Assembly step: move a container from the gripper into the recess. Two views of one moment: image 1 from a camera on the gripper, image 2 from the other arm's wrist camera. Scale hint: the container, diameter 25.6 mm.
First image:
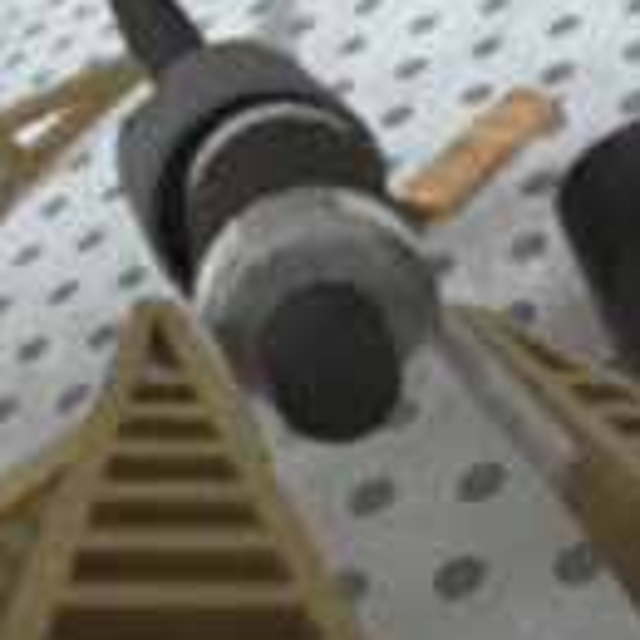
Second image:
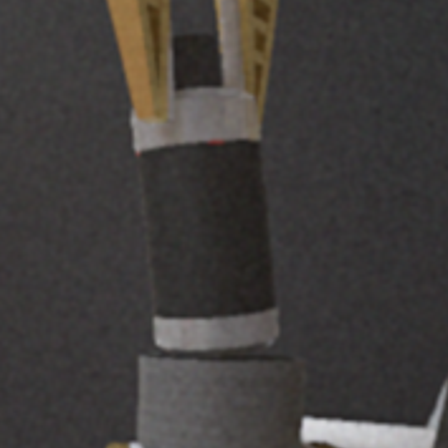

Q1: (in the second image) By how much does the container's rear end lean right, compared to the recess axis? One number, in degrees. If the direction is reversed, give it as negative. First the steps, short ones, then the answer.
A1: Leading end at [218, 347]
50 mm back along its center line: [193, 107]
If it were straight, that would be at [215, 112]
The difference has a component of 20.9 px left
At about 4.78 px/mm, that's 20.9 / 4.78 = 4.4 mm
Its rear end leans asin(4.4 / 50) = 5° that way, so its leading end points right
Final answer: -5
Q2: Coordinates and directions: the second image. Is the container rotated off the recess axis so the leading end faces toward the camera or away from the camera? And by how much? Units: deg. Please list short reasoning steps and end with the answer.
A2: If it were straight, the container would be seen about 88° from end-on
It's seen about 80° from end-on
Its rear end leans 88 - 80 = 8° toward the camera, so its leading end points away from the camera
Final answer: Away, 8°
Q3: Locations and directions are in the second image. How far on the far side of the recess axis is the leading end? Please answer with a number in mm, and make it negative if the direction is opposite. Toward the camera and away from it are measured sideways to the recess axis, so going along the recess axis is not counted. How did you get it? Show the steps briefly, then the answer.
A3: The second image: leading end at [218, 347], recess at [222, 357]
The first image: leading end at [283, 194], recess at [268, 203]
Let g be the gap along the axis, d the offset away from the second image's camera, and s the offset to the right in the second image
s ≈ -0.9 mm
In the second image it looks 2.0 mm out along the axis: 1.0 g + 0.05 d = 2.0
In the first image it looks 2.3 mm across the axis (right is positive): 0.98 d - 0.2 s = 2.3
Solving: g = 1.9 mm, d = 2.2 mm
Final answer: +2.2
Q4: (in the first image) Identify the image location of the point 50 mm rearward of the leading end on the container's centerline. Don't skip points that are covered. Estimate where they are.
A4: [322, 330]
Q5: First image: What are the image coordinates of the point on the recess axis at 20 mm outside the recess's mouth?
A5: [306, 252]
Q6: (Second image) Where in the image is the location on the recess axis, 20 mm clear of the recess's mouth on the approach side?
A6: [223, 260]
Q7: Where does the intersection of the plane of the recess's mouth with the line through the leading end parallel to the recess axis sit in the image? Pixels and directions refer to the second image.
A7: [217, 356]
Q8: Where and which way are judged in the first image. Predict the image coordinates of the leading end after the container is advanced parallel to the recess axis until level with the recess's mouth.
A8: [279, 190]
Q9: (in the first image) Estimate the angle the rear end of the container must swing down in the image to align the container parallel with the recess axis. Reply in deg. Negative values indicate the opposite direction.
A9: +1
